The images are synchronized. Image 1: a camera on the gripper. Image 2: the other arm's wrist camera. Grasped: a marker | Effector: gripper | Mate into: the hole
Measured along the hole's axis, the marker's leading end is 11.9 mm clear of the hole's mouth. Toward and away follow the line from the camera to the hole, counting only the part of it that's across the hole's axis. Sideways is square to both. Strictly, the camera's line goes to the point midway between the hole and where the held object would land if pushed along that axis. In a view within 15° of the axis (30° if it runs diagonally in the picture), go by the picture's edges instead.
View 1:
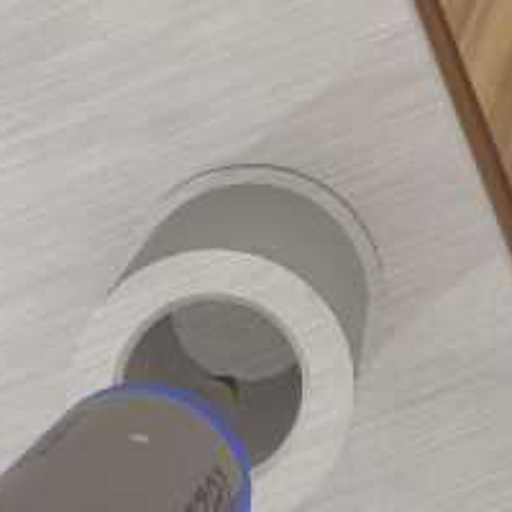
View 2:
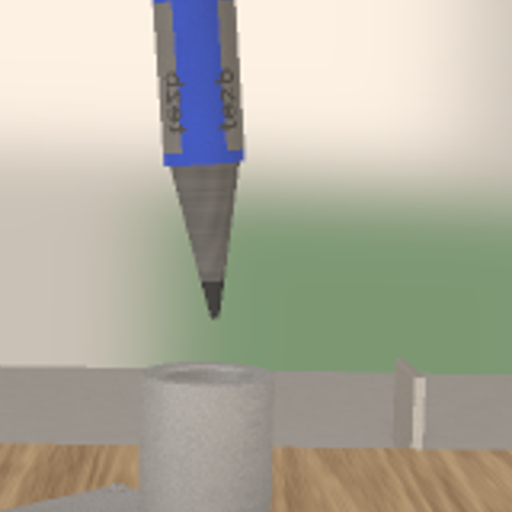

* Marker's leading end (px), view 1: [227, 383]
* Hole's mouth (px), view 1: [211, 392]
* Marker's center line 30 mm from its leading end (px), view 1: [157, 473]
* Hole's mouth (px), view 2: [208, 373]
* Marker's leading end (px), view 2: [215, 318]
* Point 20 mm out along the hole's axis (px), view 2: [211, 285]
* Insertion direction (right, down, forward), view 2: [-0.03, 1.00, 0.08]
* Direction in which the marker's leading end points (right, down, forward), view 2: [0.06, 0.99, 0.12]
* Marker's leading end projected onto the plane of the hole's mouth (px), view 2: [213, 369]
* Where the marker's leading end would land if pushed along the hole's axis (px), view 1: [238, 354]

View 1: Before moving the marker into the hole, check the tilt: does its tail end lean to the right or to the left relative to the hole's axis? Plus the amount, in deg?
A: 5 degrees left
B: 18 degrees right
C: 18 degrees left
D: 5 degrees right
A

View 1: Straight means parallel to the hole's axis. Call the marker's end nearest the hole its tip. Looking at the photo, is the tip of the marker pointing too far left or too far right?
It's pointing too far right.

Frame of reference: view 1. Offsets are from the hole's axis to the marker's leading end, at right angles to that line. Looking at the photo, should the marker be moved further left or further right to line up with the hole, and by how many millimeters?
Further left, 1.2 mm

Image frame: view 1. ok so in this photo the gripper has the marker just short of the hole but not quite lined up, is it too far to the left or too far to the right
too far to the right

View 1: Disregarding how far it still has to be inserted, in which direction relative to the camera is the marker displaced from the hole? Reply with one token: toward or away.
toward

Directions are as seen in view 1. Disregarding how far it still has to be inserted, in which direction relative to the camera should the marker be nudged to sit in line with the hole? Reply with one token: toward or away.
away

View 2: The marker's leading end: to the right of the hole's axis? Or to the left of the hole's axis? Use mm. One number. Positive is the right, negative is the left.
+1.1
